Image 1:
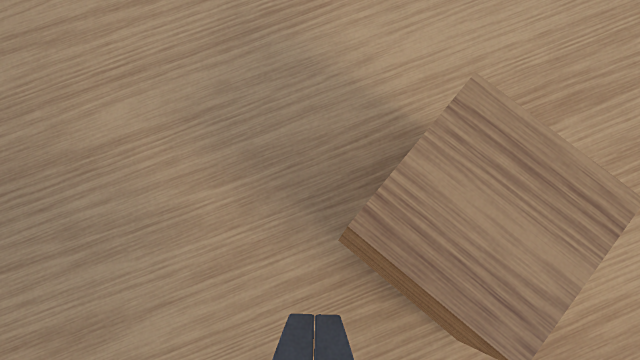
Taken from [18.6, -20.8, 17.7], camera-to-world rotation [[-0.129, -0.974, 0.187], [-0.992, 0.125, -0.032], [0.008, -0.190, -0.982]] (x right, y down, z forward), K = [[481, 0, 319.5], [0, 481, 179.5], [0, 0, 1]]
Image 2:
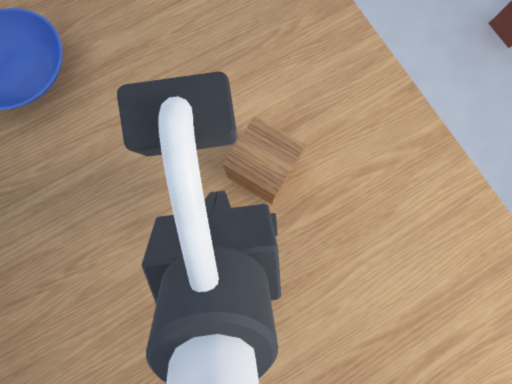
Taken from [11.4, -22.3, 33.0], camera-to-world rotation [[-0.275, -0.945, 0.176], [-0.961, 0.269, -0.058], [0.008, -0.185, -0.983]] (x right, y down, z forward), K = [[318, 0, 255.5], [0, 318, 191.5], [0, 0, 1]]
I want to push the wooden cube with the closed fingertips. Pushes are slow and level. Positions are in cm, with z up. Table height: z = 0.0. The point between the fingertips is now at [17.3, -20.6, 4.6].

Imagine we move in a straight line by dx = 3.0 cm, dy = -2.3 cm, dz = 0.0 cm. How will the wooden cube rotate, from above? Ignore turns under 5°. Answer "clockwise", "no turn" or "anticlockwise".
clockwise

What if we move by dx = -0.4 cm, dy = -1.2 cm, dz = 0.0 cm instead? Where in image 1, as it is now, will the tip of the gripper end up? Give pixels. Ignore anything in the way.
[361, 328]

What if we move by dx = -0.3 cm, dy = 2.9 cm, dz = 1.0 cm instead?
[198, 355]

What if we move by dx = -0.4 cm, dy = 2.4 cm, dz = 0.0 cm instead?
[226, 348]

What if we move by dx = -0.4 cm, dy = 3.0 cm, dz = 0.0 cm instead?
[202, 349]

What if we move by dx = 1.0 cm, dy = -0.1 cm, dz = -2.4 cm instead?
[312, 280]
